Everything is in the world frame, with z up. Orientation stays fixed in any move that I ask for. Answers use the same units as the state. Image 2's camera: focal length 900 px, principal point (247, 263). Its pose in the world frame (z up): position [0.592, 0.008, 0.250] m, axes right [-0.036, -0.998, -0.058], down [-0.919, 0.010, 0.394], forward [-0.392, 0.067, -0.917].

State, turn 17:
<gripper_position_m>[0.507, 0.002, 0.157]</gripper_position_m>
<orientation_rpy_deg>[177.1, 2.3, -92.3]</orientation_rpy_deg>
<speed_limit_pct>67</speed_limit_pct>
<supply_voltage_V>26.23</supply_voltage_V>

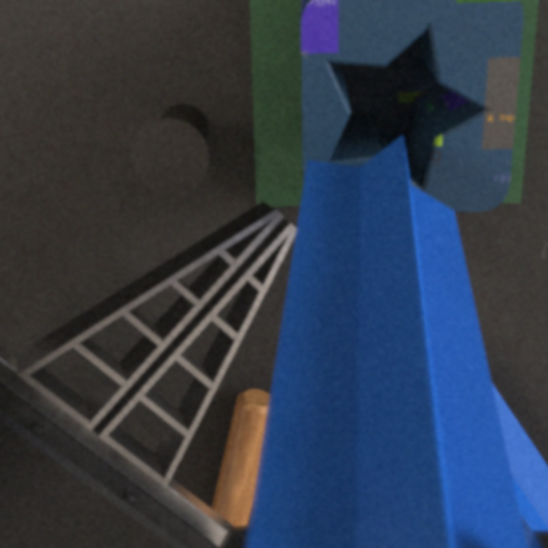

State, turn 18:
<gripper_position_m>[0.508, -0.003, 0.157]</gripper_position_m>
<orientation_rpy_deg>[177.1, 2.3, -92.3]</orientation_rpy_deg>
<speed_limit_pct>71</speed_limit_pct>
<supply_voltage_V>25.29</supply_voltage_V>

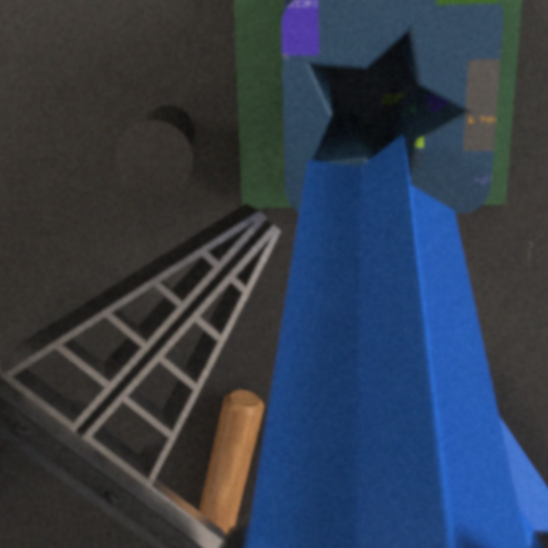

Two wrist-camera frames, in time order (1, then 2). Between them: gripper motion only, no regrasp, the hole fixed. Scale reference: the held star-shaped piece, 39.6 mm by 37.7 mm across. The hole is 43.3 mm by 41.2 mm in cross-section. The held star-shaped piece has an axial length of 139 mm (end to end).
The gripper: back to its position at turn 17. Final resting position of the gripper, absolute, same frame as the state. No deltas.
[0.507, 0.002, 0.157]
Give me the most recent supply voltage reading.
25.29 V
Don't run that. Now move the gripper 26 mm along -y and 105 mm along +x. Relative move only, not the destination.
[0.105, -0.026, 0.000]
